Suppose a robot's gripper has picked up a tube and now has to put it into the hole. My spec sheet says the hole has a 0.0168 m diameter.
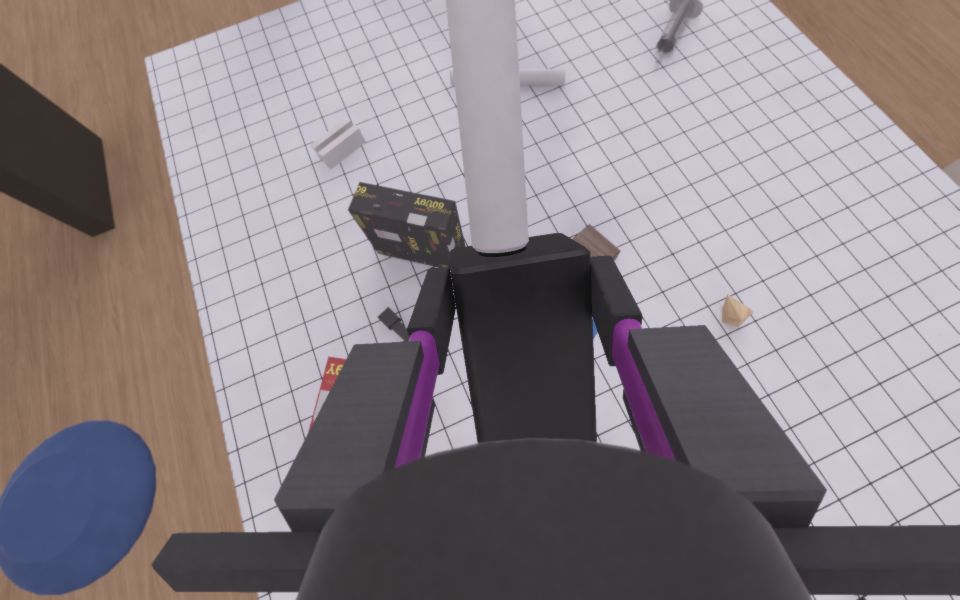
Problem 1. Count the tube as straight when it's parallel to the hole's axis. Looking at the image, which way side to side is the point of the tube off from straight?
Left

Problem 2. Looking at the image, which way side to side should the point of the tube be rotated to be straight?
Right

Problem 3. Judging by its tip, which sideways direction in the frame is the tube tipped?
Left

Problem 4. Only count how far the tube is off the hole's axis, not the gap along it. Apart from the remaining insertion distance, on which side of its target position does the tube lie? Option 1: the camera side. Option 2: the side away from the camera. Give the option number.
1

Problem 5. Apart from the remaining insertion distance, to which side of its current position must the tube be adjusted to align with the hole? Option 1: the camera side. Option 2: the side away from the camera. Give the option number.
2
